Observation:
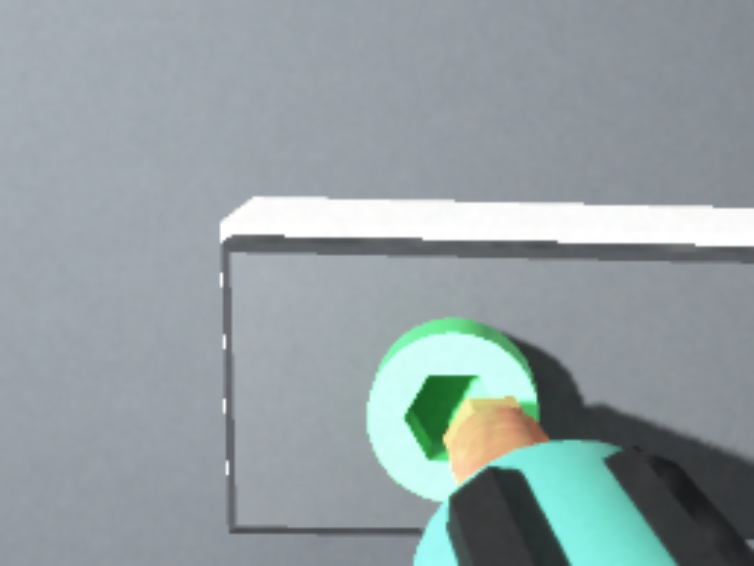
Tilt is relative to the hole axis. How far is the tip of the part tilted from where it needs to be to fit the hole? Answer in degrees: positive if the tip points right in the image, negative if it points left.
-5°

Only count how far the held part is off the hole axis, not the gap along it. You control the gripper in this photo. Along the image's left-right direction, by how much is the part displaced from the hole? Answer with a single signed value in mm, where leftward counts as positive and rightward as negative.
-3.8 mm

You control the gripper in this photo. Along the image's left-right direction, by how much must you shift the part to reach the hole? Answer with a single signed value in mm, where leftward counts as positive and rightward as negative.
+3.8 mm
